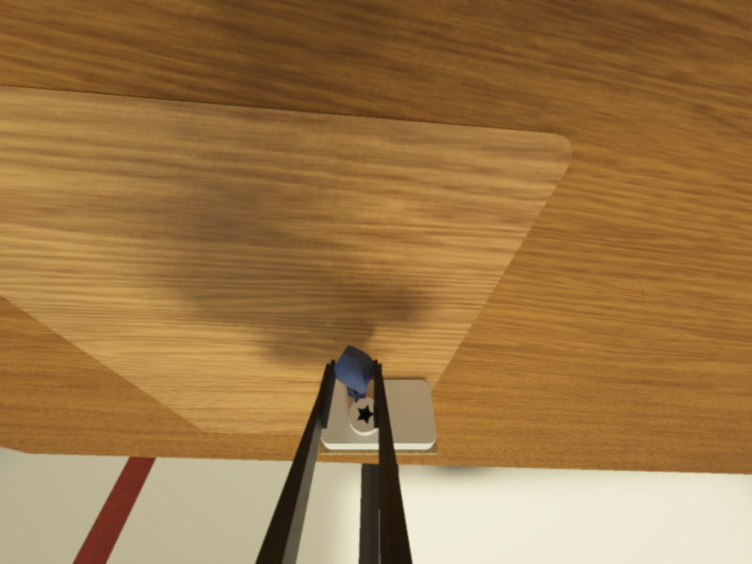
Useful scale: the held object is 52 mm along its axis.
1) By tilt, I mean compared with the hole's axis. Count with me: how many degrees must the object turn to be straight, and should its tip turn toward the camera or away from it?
2 degrees, away from the camera.

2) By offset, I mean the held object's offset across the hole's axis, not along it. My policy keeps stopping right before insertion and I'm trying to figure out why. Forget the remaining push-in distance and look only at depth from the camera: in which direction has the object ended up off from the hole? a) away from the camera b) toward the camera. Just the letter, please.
a

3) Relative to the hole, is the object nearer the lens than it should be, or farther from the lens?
Farther

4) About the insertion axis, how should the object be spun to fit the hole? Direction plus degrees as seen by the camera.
CCW 25°

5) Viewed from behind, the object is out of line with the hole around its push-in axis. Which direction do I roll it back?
Counterclockwise

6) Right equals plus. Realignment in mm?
3.6 mm

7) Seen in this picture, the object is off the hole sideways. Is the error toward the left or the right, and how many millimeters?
Toward the left, 3.6 mm
